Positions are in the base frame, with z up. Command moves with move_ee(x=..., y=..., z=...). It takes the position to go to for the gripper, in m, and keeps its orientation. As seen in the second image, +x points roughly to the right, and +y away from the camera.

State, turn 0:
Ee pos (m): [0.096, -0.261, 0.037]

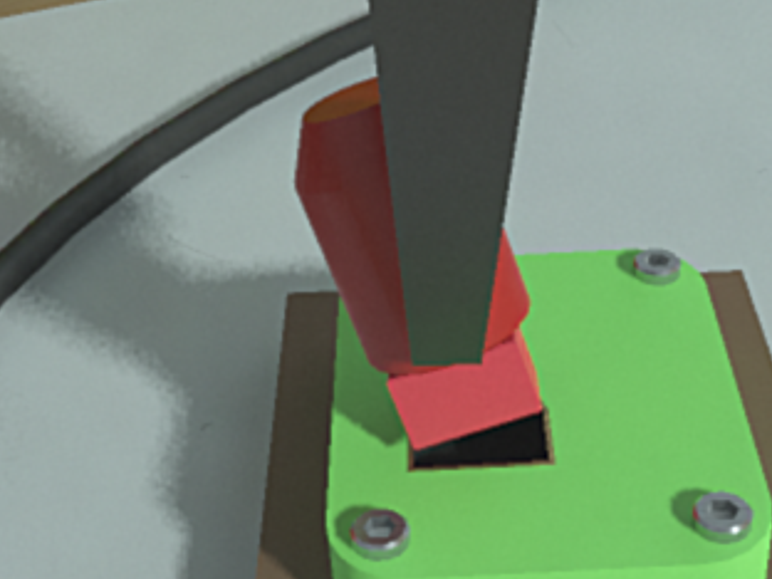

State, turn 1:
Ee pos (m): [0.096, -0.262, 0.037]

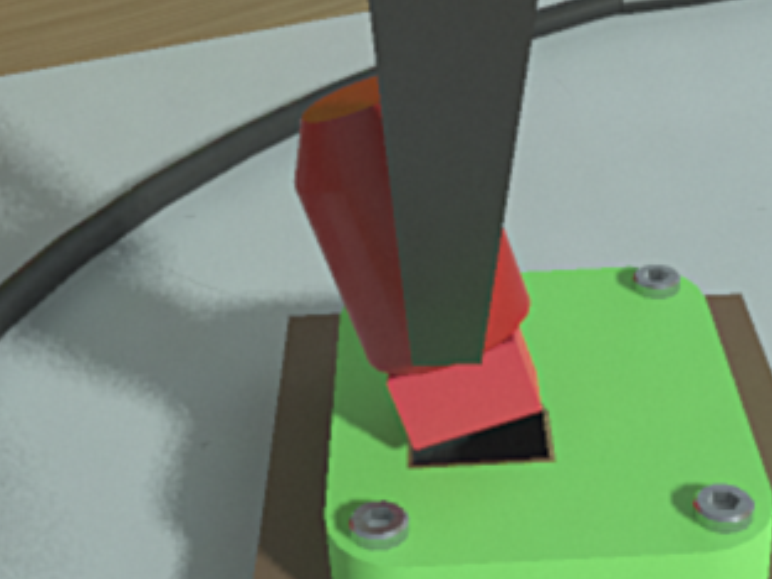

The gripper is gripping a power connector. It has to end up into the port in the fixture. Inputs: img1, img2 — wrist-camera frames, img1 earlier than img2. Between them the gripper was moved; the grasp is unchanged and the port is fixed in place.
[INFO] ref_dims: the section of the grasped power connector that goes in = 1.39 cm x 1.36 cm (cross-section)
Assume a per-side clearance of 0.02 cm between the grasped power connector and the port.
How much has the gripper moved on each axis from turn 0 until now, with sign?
[0.000, -0.001, 0.000]

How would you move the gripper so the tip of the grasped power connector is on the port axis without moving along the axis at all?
move_ee(x=0.096, y=-0.262, z=0.037)
